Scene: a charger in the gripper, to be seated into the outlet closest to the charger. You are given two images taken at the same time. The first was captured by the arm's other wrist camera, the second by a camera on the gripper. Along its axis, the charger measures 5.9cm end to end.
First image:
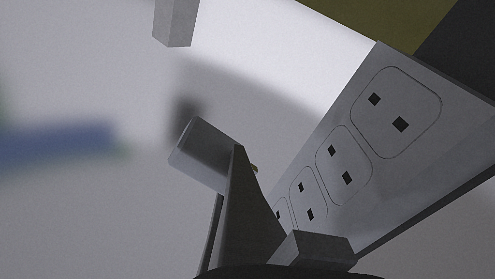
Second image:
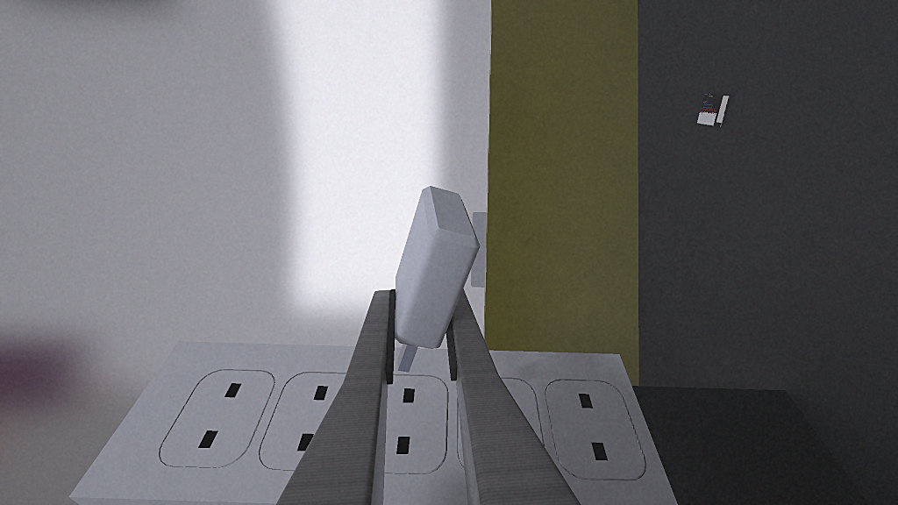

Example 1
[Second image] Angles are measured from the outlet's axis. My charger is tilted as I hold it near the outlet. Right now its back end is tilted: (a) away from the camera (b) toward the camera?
a
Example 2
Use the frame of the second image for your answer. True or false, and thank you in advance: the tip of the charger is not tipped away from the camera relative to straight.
True
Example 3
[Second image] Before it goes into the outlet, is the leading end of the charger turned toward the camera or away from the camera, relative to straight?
toward
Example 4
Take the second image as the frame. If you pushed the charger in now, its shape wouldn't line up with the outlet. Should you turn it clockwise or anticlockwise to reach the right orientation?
Turn it clockwise.
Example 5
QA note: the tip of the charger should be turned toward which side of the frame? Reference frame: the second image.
Right
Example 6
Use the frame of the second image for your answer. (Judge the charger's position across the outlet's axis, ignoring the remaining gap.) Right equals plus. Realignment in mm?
-1.1 mm
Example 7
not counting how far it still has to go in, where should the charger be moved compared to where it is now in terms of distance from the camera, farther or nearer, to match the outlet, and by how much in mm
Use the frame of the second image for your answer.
nearer, 9.9 mm
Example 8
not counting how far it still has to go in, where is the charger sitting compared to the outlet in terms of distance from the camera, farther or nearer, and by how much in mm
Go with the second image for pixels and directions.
farther, 9.9 mm
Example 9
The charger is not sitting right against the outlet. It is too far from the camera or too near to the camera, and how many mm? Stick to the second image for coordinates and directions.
Too far from the camera, by 9.9 mm.
